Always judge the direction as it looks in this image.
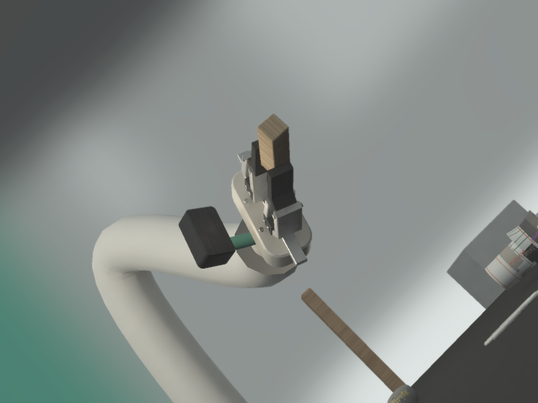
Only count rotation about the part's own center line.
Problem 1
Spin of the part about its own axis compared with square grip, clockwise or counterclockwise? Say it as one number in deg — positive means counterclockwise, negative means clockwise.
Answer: 18

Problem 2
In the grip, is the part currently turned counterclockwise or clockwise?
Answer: counterclockwise
